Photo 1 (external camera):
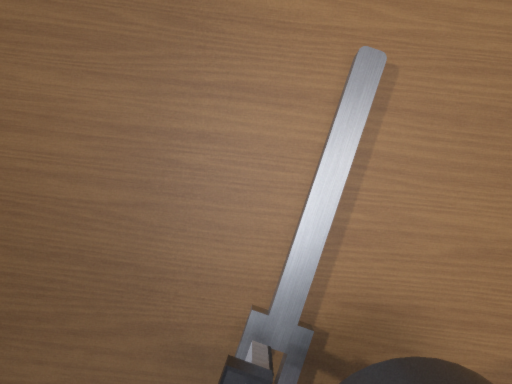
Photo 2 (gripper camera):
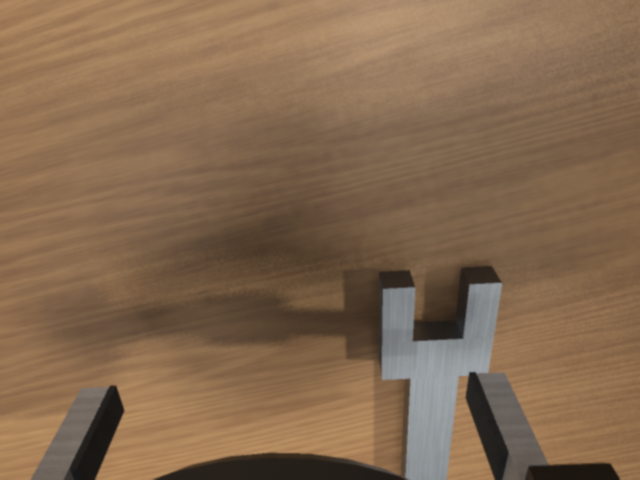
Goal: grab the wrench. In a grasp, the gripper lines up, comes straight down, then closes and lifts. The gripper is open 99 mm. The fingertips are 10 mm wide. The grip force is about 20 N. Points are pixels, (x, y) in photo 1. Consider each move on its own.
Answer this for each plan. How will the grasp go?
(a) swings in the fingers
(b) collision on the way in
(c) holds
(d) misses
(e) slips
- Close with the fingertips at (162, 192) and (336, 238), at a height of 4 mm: c
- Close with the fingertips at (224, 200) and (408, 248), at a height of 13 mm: d
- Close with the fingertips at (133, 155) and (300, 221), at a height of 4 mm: b
